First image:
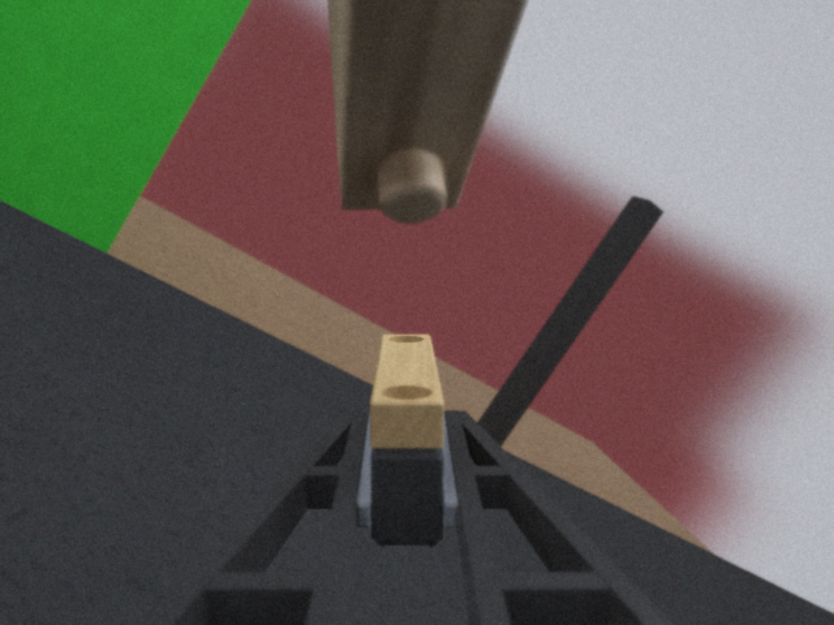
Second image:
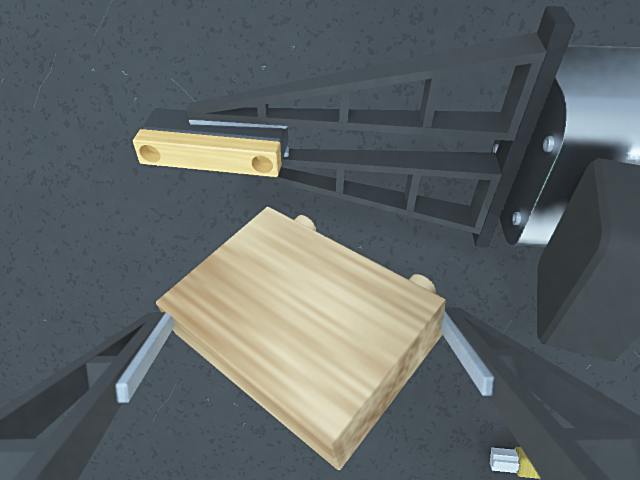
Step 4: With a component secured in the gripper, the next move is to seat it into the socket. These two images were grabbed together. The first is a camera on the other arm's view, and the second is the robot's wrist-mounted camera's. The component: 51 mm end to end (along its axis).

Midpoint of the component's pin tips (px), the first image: (446, 73)
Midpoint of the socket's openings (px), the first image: (406, 361)
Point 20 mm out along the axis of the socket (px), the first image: (406, 256)
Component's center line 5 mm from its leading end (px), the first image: (439, 31)
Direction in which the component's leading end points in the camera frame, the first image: [0.10, 0.92, -0.39]
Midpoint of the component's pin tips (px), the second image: (361, 251)
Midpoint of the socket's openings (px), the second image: (205, 159)
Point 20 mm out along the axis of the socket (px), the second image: (188, 194)
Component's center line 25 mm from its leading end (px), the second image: (307, 308)
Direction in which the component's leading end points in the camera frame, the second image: [0.65, -0.62, 0.44]
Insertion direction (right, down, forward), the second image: [0.15, -0.72, 0.67]
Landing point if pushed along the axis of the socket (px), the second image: (370, 167)
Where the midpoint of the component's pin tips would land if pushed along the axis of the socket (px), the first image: (441, 505)
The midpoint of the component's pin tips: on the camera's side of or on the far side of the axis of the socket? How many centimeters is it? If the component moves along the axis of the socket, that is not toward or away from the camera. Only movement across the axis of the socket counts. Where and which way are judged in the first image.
6.1 cm to the camera's side
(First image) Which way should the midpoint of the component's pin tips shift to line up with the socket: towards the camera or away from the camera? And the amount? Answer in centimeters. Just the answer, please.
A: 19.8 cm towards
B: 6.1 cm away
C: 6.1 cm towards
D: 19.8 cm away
B
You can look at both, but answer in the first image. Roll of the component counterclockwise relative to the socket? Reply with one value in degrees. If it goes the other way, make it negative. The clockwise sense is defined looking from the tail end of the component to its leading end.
8
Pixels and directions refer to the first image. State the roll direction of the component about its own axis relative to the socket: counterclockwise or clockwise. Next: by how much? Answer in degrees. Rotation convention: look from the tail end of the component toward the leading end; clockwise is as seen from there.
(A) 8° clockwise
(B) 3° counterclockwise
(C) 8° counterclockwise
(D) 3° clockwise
C
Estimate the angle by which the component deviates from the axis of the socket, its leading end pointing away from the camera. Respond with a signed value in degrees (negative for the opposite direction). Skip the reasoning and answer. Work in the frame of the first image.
-32
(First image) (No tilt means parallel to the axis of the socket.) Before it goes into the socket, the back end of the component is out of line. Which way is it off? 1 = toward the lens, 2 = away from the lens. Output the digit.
2
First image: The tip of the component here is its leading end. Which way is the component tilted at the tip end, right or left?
Right
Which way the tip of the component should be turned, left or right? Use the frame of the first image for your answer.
It should be turned to the left.
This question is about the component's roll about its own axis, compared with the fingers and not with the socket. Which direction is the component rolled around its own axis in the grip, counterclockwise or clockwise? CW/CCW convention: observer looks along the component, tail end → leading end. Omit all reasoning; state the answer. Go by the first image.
Counterclockwise
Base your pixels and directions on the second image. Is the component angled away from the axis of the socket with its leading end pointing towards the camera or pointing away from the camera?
Towards
